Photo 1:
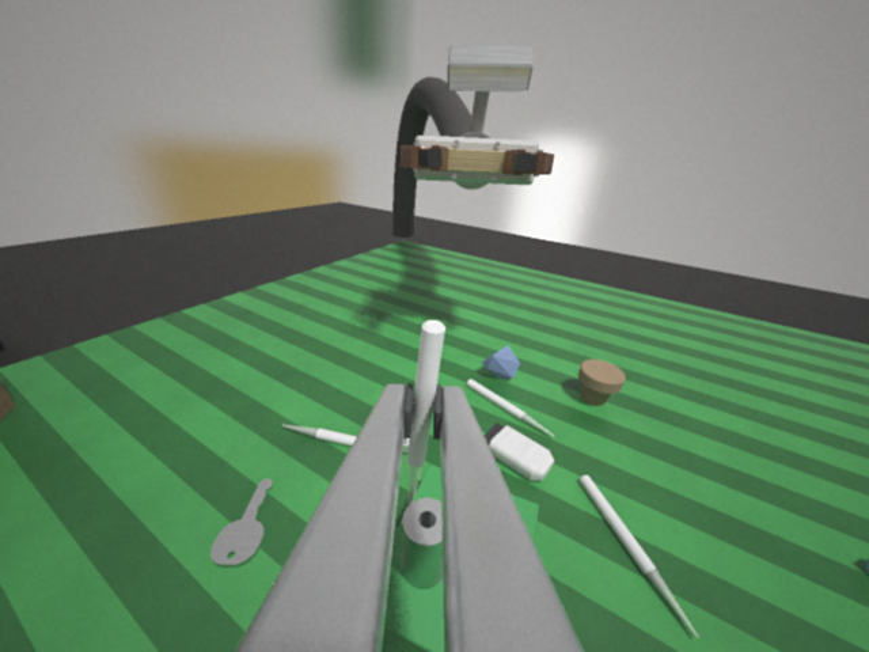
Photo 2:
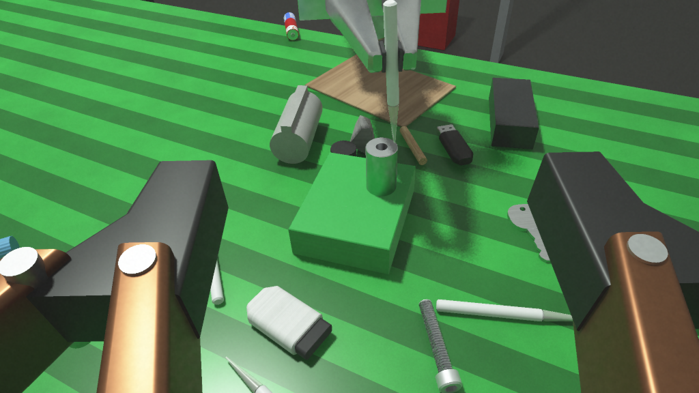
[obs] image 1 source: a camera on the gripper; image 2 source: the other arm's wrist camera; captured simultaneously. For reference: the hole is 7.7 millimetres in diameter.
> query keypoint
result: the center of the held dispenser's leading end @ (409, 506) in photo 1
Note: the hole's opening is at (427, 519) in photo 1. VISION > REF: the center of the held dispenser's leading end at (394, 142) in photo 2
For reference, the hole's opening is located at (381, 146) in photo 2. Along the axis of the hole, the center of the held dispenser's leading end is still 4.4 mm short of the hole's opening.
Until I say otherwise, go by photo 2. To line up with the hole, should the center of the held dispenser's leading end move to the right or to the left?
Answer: Left
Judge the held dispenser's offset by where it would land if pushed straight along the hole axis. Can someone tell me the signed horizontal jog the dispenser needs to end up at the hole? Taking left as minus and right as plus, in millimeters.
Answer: -8.1 mm
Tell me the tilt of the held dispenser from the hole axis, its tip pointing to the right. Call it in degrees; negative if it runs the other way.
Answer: 3.1
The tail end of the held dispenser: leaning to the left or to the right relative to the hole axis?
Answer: Left
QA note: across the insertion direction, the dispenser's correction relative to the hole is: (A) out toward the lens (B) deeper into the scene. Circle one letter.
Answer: B
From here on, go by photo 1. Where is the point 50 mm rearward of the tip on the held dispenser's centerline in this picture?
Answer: (421, 419)
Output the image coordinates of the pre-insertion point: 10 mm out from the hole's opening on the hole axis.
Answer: (428, 504)
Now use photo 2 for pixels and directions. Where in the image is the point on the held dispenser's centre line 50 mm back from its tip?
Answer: (392, 70)
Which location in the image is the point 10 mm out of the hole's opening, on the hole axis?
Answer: (381, 134)
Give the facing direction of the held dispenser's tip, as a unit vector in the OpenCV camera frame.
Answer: [0.10, 0.74, 0.67]
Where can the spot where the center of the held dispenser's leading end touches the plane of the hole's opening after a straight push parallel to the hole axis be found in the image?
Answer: (394, 148)
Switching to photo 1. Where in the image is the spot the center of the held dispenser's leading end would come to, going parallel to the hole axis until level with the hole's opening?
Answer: (409, 512)
